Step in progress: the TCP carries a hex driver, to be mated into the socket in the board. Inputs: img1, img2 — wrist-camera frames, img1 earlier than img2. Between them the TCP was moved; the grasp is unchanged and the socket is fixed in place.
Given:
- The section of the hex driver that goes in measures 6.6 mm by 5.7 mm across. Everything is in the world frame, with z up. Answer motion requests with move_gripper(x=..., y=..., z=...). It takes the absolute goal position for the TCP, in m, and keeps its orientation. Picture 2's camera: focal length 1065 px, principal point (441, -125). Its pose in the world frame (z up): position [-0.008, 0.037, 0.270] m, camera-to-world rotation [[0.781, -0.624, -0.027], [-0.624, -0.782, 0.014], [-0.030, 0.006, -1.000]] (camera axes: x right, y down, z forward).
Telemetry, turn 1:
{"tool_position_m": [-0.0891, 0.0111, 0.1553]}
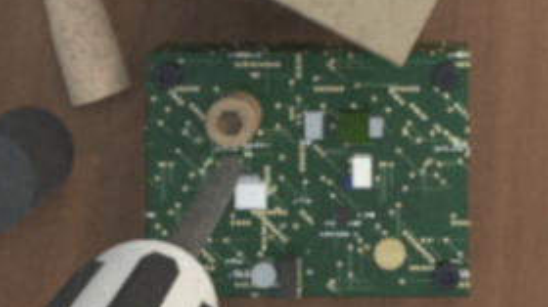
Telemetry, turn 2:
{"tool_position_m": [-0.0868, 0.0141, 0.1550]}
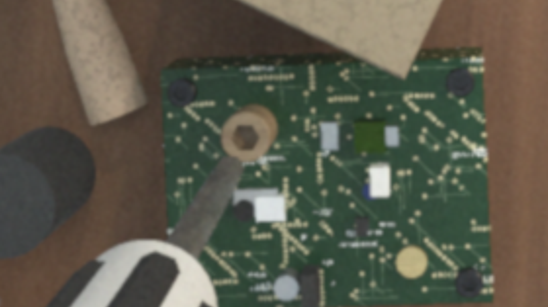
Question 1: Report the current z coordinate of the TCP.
0.1550
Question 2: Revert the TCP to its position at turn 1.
move_gripper(x=-0.0891, y=0.0111, z=0.1553)
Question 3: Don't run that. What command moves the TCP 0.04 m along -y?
move_gripper(x=-0.0868, y=-0.0259, z=0.1550)
